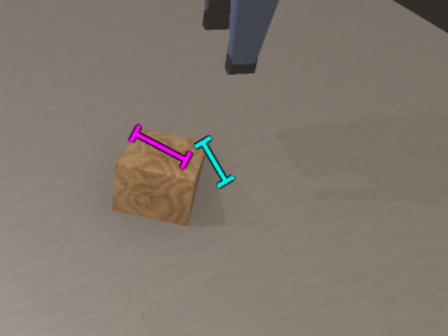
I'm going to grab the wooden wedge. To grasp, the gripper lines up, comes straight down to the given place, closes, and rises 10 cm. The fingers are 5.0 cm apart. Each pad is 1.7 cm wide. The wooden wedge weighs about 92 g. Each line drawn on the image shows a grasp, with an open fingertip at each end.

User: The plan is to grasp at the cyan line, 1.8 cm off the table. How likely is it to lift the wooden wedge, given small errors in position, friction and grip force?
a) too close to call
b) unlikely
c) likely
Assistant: b
